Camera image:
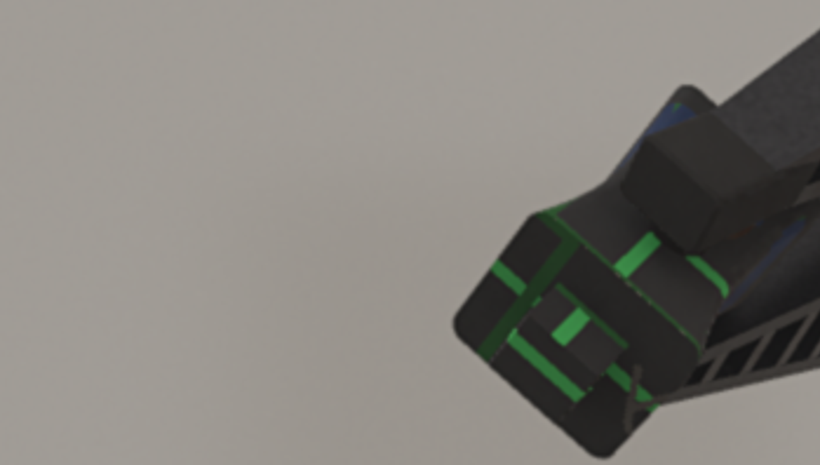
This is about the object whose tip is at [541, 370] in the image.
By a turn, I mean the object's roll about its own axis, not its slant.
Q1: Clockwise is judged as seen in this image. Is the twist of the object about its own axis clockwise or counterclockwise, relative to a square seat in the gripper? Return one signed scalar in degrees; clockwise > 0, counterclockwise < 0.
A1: 9

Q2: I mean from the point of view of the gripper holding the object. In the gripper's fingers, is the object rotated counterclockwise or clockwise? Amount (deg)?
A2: counterclockwise, 9°

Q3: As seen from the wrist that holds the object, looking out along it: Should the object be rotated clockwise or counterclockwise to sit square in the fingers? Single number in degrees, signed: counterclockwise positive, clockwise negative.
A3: -9

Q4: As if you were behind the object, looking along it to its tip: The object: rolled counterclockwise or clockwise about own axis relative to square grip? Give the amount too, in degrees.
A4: counterclockwise, 9°
